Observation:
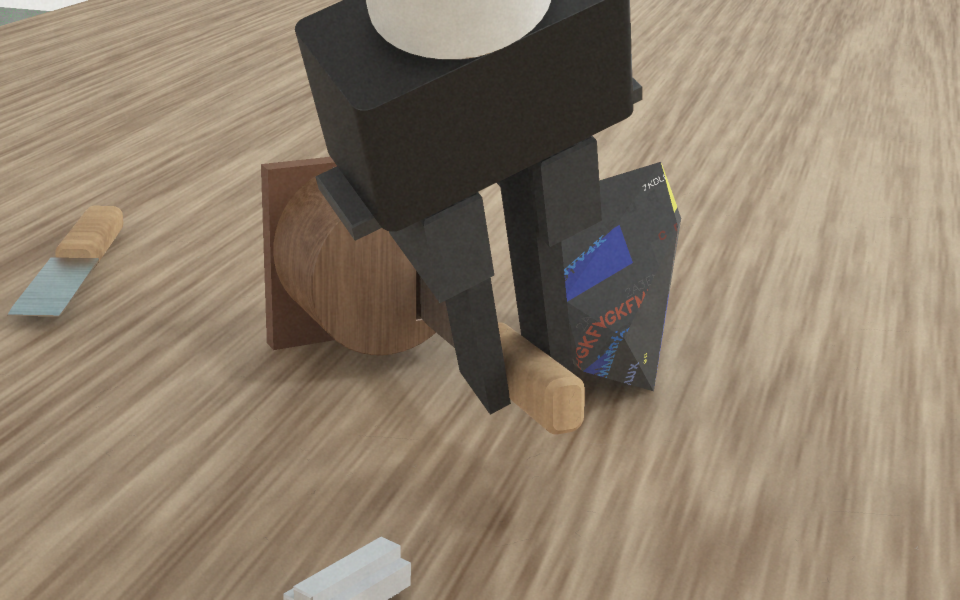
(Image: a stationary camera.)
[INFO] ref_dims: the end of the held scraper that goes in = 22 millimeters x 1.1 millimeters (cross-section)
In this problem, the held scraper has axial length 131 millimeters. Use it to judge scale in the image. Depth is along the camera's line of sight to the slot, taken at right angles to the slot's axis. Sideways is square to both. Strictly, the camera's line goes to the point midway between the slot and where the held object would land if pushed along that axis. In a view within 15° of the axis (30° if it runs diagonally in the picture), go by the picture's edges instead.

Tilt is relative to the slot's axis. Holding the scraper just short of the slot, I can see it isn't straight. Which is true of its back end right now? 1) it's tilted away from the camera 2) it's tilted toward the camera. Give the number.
2
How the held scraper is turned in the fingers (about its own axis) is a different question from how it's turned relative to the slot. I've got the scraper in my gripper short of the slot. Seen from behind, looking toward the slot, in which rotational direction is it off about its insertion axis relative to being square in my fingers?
Clockwise
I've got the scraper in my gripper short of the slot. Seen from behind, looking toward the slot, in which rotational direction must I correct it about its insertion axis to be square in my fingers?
Counter-clockwise
